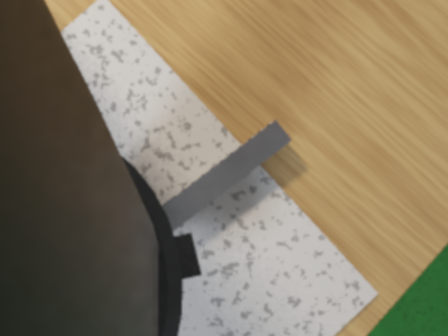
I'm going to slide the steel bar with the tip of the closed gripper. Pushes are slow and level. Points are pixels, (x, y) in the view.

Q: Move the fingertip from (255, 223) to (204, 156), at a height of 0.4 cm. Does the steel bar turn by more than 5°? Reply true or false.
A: true
